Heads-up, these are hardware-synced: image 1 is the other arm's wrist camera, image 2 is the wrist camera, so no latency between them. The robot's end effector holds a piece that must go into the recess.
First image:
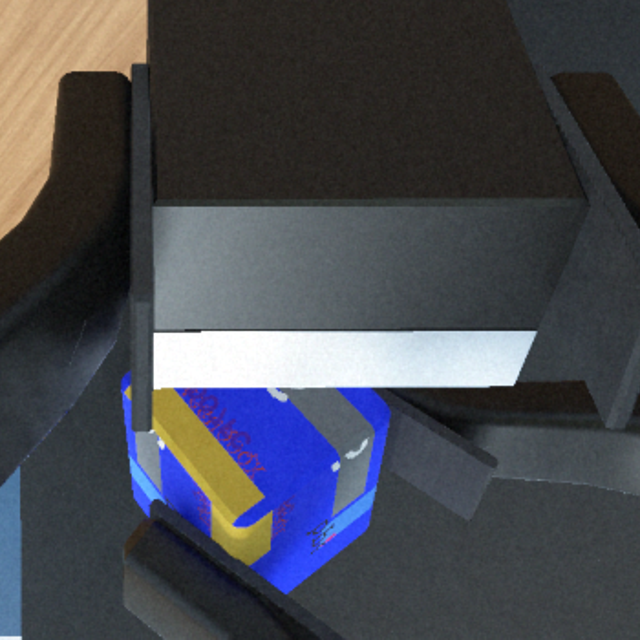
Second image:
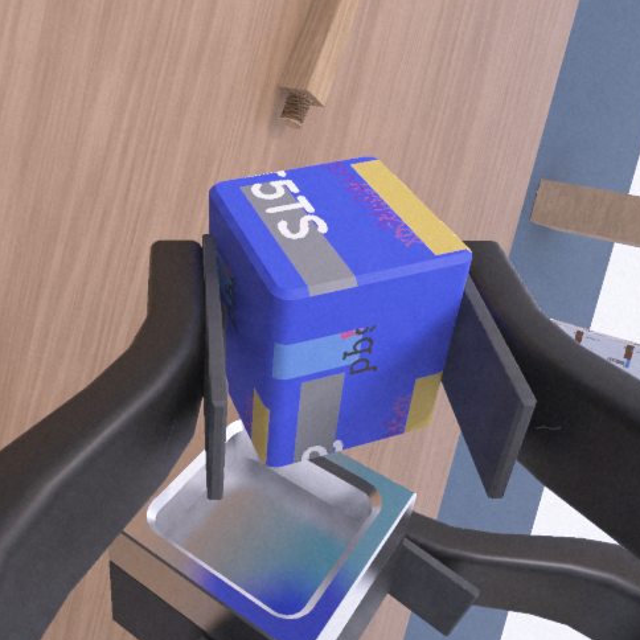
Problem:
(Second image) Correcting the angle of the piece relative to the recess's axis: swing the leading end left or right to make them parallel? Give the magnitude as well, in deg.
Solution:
Left, 1.4 deg
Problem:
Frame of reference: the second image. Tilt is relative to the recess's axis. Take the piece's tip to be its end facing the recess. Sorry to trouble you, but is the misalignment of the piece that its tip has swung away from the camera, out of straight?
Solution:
Yes
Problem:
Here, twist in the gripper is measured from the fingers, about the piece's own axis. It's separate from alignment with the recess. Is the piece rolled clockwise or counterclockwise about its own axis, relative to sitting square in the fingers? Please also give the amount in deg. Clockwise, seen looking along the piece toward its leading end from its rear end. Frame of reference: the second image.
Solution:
Counterclockwise, 16.6 deg
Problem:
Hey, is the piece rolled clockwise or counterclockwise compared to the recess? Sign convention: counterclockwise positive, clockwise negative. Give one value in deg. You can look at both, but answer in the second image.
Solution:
-34.8
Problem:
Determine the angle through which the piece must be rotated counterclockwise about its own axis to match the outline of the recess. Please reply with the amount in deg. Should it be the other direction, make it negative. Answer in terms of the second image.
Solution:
34.8
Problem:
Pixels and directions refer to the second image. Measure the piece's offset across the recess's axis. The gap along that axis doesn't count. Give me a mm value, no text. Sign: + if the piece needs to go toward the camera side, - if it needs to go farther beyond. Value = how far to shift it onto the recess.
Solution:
3.0
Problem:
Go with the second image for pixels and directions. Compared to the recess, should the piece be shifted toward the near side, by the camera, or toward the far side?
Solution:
Toward the near side, 3.0 mm.
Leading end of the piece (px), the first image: (253, 394)
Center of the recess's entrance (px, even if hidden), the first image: (309, 246)
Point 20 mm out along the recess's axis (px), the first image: (292, 341)
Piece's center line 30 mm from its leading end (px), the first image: (249, 499)
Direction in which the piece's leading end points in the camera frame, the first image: [-0.04, -0.74, -0.67]
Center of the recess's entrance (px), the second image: (265, 506)
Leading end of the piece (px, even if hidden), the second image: (313, 385)
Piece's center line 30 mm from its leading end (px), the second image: (331, 231)
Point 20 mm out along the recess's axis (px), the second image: (275, 427)
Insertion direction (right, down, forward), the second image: [-0.03, 0.83, 0.56]
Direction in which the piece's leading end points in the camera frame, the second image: [0.01, 0.80, 0.60]
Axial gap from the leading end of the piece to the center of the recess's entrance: 27.6 mm
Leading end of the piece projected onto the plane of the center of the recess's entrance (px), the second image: (296, 498)
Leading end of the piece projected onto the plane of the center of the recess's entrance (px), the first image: (271, 267)
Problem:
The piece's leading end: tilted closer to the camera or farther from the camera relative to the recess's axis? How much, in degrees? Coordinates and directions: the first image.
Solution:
Closer, 0.7 deg
